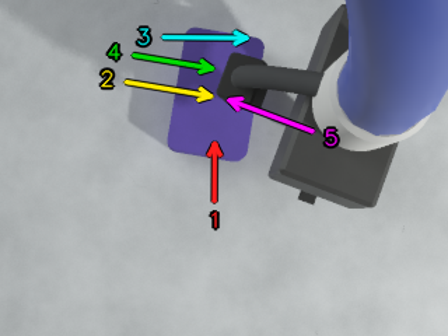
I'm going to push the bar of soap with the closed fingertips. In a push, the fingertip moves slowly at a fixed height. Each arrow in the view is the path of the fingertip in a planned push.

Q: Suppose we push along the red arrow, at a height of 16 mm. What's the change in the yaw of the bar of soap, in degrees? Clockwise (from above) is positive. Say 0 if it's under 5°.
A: 0
